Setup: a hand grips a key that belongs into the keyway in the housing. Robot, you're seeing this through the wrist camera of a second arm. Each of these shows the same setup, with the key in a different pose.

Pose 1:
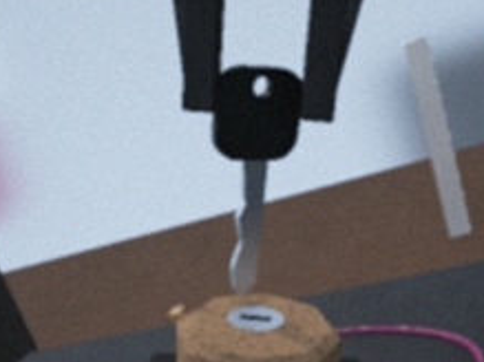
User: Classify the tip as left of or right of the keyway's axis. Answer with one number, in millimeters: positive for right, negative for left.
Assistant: -3.9
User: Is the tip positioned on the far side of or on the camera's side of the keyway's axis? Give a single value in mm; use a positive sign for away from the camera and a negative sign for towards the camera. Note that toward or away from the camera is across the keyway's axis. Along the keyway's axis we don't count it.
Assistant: 11.5
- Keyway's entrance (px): x=255, y=318
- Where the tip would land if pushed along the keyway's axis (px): x=239, y=297

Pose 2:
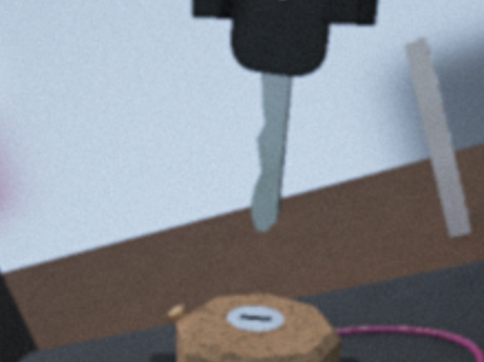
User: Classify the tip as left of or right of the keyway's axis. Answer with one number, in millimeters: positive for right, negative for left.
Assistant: 0.6
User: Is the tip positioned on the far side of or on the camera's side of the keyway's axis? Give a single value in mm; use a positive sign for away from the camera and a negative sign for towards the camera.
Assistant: 4.6
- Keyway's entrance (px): x=255, y=318
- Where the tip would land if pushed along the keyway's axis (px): x=258, y=309

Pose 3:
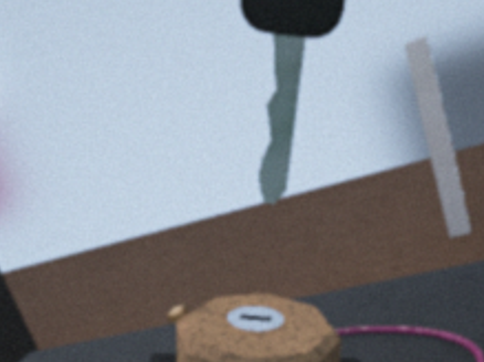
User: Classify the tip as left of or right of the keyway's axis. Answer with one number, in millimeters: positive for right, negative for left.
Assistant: 1.6
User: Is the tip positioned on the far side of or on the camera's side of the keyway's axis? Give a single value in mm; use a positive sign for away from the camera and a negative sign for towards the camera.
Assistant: 1.0
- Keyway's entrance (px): x=255, y=318
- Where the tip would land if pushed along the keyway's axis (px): x=262, y=316

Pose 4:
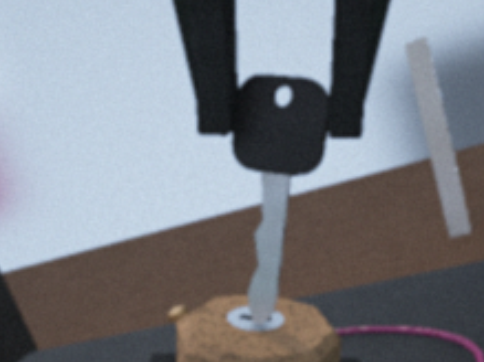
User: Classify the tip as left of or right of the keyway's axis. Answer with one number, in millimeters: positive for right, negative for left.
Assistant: 0.7
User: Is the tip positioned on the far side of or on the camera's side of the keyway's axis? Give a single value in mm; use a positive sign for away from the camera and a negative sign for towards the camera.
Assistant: -2.9
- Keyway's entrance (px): x=255, y=318
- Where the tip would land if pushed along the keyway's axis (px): x=258, y=324

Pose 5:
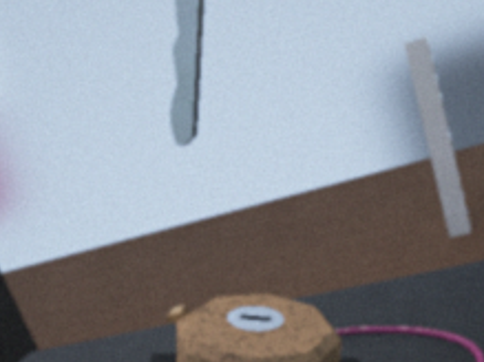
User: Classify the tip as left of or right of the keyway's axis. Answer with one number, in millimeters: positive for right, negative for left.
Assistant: -17.2
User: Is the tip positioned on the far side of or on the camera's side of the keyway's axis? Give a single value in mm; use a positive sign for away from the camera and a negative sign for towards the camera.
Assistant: 10.7
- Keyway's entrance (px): x=255, y=318
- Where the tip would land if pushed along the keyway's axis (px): x=182, y=297
